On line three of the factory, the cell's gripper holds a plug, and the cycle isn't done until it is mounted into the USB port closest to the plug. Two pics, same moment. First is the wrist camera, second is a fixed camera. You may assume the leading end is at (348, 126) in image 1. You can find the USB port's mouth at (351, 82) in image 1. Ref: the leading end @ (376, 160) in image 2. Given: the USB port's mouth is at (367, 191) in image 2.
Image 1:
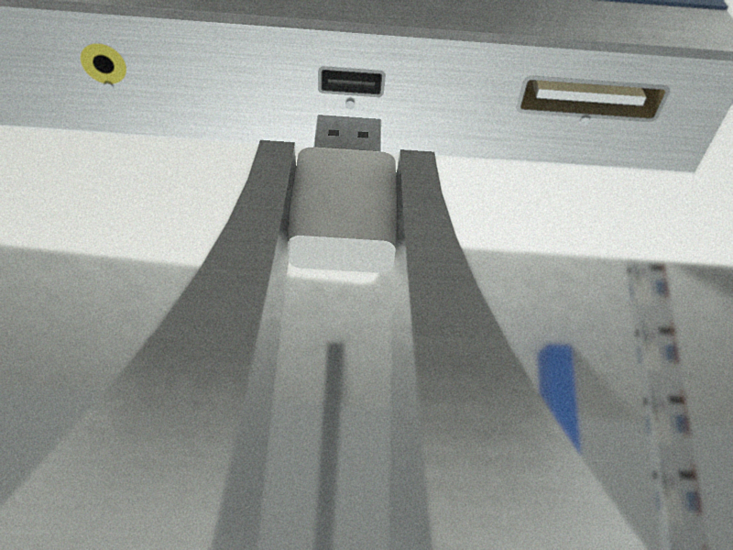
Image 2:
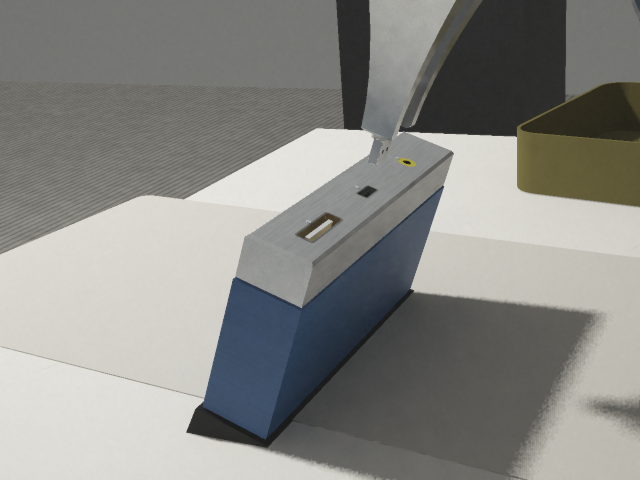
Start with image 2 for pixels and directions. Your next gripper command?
It's lined up and straight, so slide it straight in.
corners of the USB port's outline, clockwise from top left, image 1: (321, 69), (382, 73), (380, 94), (320, 90)
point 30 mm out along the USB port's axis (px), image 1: (345, 174)
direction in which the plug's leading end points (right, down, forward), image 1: [0.02, -0.73, 0.68]
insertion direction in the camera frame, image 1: [0.02, -0.73, 0.68]
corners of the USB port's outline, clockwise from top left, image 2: (357, 193), (367, 185), (377, 189), (366, 197)
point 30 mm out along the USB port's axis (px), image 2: (385, 130)
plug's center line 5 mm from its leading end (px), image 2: (379, 150)
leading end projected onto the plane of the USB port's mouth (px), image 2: (367, 191)
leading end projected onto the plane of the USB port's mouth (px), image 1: (351, 81)

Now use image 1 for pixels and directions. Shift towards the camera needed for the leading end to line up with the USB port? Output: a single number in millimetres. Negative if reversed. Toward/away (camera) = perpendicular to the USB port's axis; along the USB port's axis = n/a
-0.1
